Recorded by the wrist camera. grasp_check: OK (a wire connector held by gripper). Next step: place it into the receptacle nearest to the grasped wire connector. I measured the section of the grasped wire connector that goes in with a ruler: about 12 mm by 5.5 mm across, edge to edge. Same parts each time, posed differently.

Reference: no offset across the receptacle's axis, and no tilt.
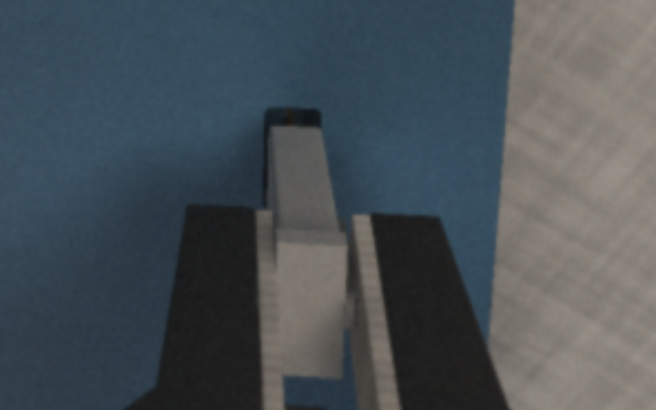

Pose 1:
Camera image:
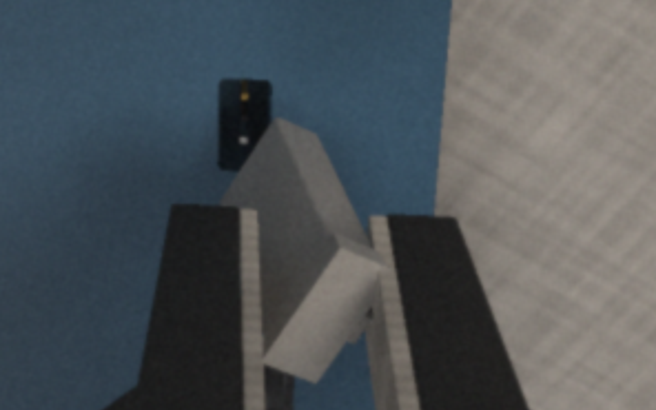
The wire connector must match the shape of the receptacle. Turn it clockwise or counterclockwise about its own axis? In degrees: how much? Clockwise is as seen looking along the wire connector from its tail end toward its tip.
Counterclockwise, 30°
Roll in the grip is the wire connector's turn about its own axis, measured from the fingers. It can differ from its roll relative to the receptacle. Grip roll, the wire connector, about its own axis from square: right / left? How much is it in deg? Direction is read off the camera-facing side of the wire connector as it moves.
Right, 30°
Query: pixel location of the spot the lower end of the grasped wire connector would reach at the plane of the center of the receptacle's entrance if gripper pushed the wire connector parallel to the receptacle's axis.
(263, 110)

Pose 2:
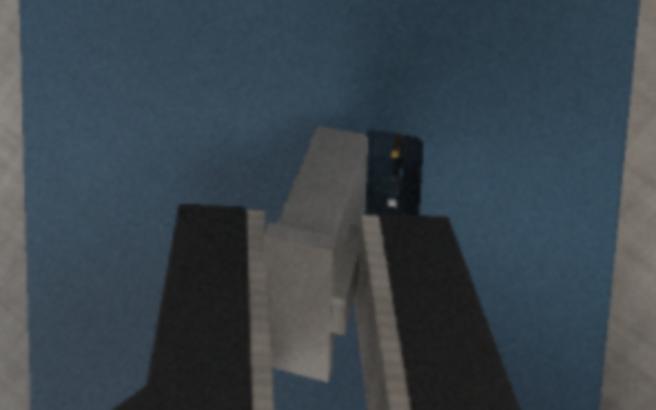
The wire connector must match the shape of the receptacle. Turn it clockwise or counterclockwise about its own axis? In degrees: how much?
0°
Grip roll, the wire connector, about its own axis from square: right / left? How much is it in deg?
0°
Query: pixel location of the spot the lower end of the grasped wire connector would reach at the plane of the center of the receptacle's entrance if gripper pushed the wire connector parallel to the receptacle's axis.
(348, 154)

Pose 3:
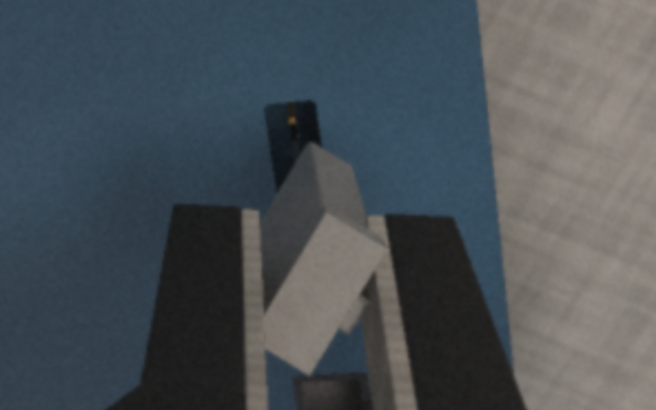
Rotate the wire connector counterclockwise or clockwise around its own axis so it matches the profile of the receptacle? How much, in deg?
Counterclockwise, 38°
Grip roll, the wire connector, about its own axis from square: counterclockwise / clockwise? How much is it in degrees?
Clockwise, 29°
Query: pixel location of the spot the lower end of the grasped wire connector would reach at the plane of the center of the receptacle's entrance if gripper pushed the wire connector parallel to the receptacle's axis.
(294, 134)

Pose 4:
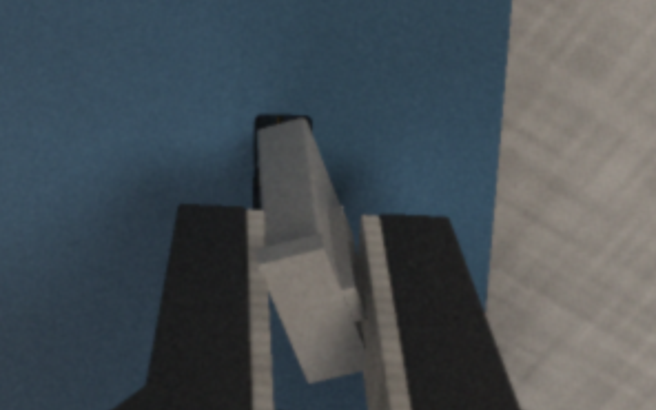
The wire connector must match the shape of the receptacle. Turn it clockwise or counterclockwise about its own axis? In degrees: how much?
Clockwise, 21°
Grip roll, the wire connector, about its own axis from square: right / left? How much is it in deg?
Left, 21°
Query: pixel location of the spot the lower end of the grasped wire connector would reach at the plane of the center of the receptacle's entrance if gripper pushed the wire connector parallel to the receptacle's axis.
(298, 166)

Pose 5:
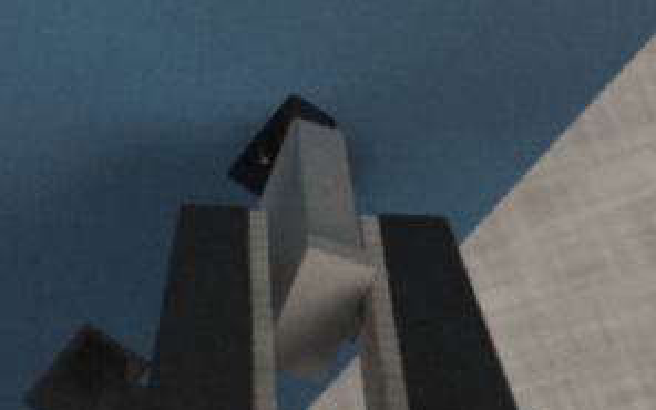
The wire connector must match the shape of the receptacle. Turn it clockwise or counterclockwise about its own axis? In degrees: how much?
Clockwise, 17°
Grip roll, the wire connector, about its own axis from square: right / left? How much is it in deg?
Right, 17°
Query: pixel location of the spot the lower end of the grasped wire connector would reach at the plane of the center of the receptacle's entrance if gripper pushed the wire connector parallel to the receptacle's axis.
(298, 159)

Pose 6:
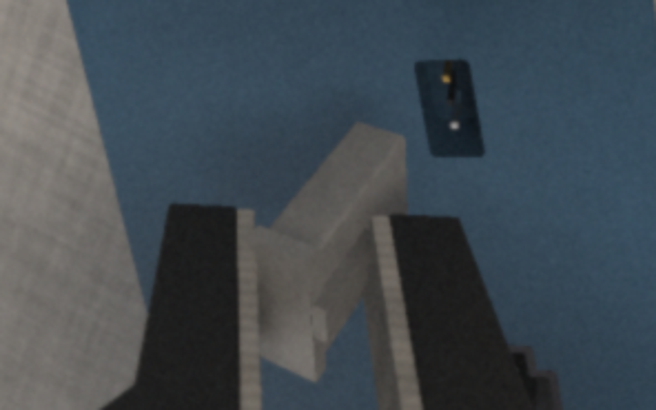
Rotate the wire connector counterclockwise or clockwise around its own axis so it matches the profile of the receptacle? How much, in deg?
Counterclockwise, 9°
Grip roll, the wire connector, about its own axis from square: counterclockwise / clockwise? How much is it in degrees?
Counterclockwise, 6°
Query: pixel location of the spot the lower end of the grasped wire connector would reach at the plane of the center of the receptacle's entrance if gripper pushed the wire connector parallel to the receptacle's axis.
(398, 98)

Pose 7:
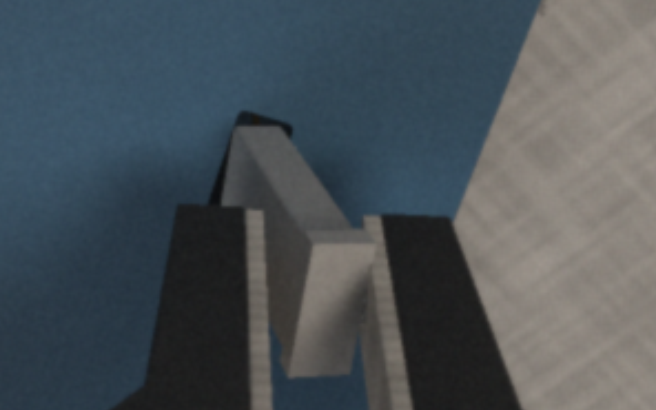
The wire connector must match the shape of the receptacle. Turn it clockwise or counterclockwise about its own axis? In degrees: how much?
Clockwise, 9°
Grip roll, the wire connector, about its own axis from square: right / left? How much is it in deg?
Right, 8°
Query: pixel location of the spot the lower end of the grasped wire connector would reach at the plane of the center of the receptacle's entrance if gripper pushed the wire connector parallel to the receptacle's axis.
(248, 171)
